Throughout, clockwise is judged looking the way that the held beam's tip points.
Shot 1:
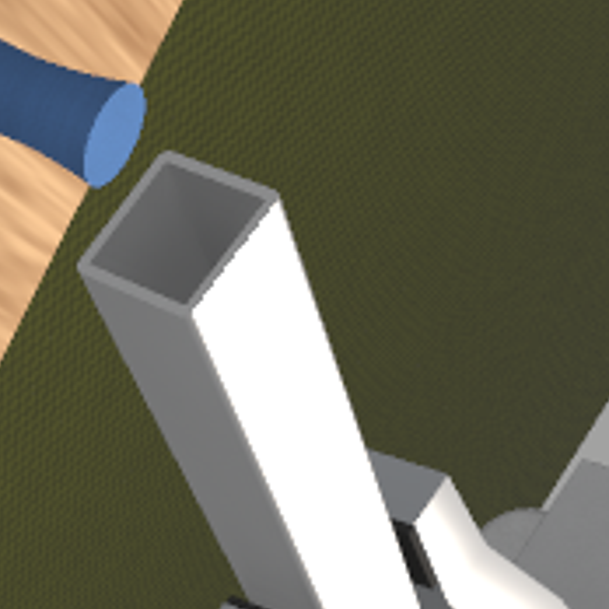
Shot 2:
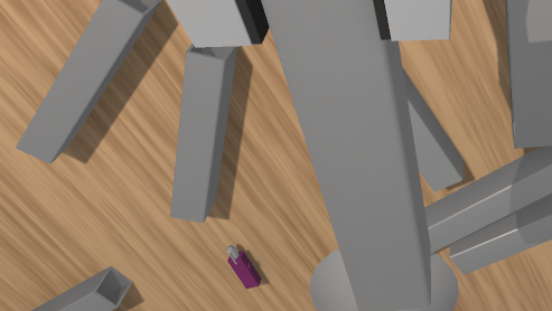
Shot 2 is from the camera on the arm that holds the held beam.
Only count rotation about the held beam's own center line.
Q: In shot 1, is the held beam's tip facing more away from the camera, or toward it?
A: toward

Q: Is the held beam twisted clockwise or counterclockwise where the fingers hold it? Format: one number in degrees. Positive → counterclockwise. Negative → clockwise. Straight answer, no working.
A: 5

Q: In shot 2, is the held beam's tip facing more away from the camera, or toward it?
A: away
